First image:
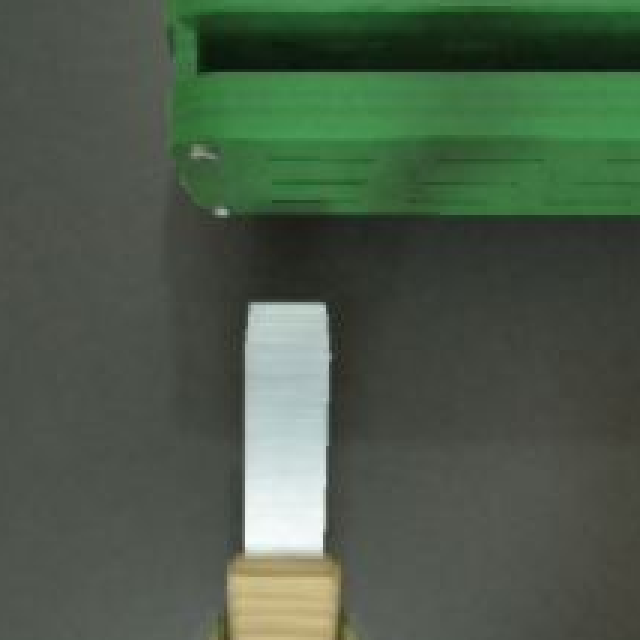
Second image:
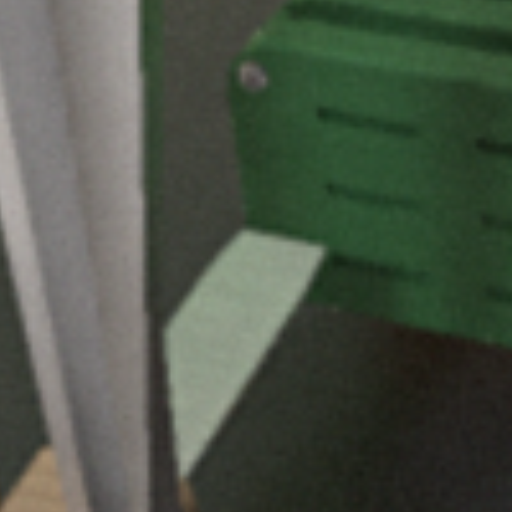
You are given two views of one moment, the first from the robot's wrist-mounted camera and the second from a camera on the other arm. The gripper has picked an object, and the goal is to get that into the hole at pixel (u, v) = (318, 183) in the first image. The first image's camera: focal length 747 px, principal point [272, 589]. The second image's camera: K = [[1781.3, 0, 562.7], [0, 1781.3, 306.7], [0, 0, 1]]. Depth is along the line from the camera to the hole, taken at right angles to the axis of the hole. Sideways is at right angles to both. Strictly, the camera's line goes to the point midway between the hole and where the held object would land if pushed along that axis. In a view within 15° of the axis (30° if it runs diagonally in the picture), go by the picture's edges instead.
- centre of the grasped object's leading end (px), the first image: [288, 303]
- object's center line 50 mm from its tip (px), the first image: [283, 582]
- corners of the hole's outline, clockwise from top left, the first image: [271, 181], [366, 181], [364, 185], [271, 184]
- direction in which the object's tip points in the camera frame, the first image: [0.01, -0.93, -0.36]
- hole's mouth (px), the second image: [373, 198]
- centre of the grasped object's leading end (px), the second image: [284, 241]
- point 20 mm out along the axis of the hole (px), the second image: [316, 276]
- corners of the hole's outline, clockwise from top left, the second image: [325, 182], [421, 202], [422, 214], [327, 195]
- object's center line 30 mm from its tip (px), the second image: [184, 391]
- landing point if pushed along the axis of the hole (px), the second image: [341, 166]
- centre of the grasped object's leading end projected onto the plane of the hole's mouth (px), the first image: [289, 175]
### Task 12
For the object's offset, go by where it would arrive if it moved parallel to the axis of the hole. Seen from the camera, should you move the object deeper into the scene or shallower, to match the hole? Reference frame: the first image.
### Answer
Deeper
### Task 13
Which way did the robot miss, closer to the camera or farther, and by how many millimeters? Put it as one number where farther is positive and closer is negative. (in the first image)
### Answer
-4.8 mm
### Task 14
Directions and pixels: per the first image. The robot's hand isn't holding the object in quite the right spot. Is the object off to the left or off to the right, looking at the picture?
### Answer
It's off to the left.
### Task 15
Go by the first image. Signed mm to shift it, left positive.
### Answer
-4.7 mm
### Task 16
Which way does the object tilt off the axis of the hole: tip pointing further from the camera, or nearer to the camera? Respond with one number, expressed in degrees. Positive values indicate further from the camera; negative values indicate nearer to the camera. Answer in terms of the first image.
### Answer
-5.9
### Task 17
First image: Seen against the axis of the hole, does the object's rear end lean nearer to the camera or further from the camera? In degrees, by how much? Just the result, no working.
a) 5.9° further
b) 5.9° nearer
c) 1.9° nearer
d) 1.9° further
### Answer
a
